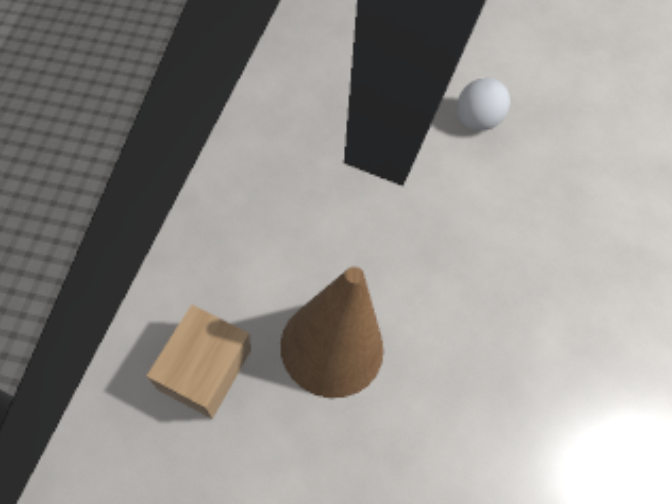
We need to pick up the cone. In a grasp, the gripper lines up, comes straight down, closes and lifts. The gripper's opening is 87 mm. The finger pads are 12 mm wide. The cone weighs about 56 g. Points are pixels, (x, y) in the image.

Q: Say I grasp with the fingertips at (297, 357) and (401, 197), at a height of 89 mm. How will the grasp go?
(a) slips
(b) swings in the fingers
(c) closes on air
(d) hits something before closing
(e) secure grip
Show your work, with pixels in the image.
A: Way in: clear.
The fingers overlap it by 4 mm from their tips.
Width at the pads: 9 mm
Once gripped, the pads press on it about 15° from head-on.
Weight: about 56 g
Center of mass: (336, 331), 1 mm horizontally from the middle of where it's gripped
The pads can hold that.
Answer: e
